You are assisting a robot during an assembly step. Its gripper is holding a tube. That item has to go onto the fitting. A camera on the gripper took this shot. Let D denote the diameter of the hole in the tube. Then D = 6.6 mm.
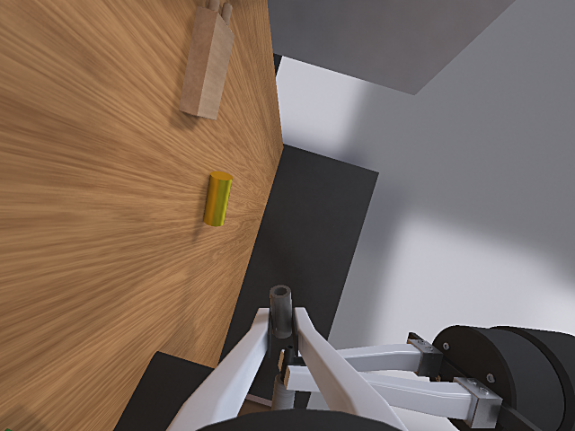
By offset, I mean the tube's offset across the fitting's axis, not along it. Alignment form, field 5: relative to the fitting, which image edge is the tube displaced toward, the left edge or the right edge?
Left edge

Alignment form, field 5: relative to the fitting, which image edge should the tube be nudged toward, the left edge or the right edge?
Right edge

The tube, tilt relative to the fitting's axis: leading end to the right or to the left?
right

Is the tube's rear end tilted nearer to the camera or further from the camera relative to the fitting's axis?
nearer

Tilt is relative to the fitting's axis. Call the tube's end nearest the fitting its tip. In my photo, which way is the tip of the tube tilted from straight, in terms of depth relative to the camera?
Away from the camera

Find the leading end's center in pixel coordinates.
[282, 331]

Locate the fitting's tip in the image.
[289, 346]

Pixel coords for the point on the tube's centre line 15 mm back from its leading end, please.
[281, 308]

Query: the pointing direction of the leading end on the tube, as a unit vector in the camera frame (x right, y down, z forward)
[0.03, 0.92, 0.38]

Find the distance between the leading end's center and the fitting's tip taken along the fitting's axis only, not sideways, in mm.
8.7

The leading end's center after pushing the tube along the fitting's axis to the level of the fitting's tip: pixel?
[280, 347]
